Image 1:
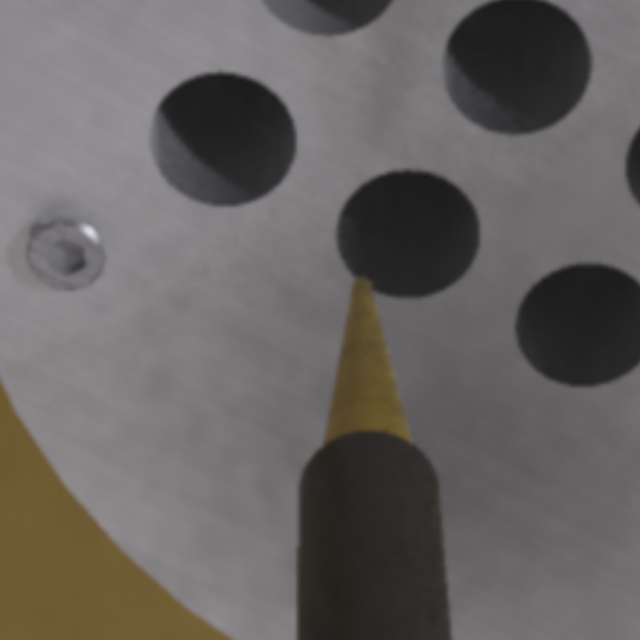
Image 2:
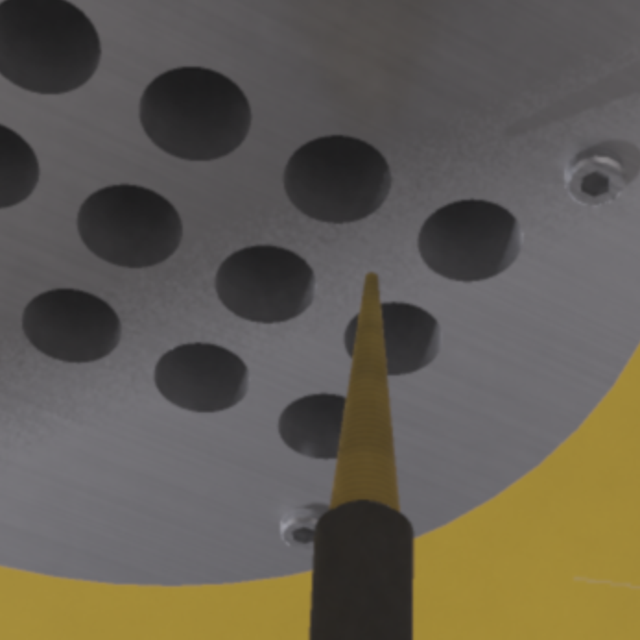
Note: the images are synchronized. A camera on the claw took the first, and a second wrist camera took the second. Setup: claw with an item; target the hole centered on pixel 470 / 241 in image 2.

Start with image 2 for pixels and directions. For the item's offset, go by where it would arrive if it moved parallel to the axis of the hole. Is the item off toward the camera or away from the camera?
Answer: toward the camera

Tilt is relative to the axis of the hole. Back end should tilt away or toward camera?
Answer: toward

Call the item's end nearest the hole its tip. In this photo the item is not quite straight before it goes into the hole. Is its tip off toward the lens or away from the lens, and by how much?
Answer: Toward the lens, 4°

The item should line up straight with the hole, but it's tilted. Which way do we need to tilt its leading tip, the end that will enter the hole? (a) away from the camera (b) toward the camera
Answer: a

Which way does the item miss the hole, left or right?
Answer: left

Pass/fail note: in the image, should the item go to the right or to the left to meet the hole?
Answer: To the right

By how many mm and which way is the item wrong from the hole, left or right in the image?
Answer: 8.7 mm left
